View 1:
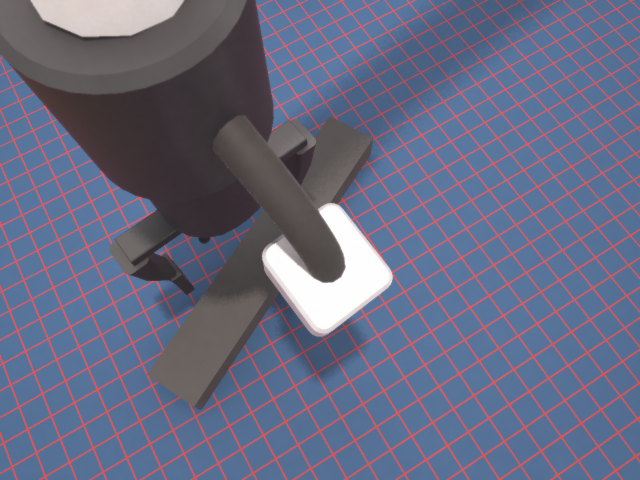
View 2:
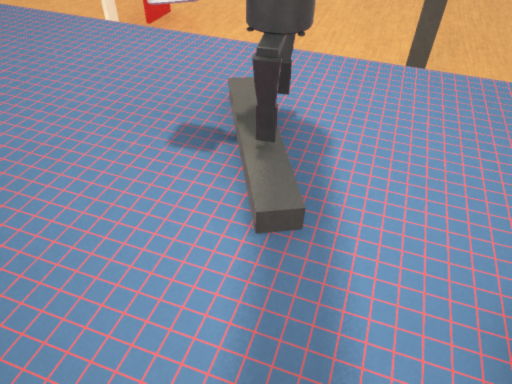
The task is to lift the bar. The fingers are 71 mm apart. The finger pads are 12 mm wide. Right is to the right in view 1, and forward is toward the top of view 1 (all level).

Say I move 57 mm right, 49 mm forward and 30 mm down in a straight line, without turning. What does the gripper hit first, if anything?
The bar
